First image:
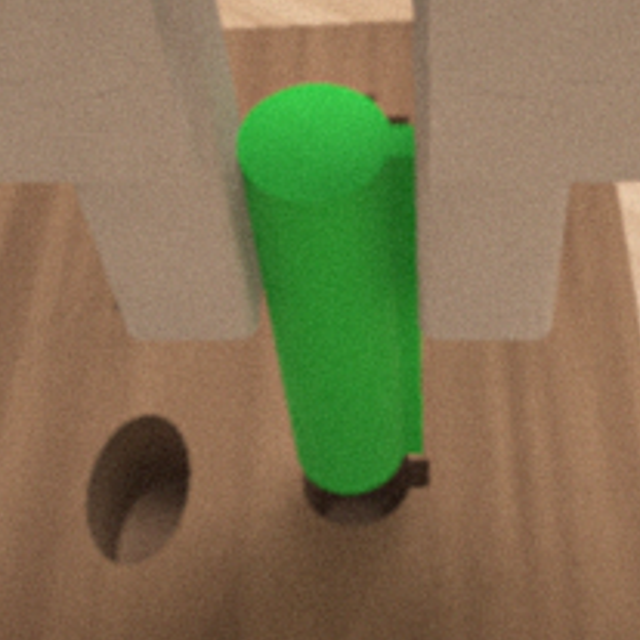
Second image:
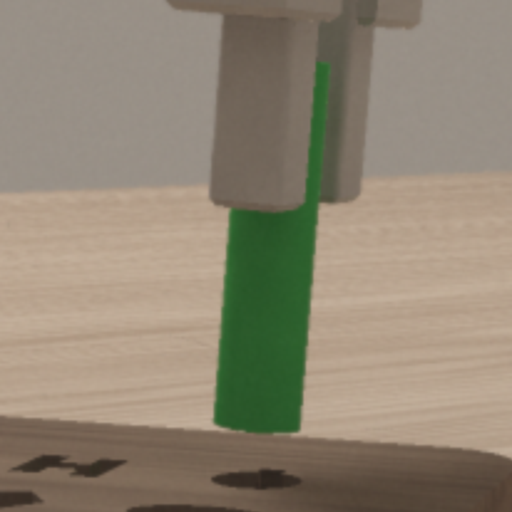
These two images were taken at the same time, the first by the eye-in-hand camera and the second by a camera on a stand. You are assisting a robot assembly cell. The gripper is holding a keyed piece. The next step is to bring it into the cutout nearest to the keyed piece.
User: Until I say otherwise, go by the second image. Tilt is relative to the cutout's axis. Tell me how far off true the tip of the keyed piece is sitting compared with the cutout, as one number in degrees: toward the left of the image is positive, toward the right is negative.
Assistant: 3.9°

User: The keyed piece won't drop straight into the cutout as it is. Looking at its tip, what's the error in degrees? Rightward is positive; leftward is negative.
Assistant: -3.9°

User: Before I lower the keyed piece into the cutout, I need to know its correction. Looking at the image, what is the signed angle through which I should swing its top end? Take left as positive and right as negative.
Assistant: 3.9°
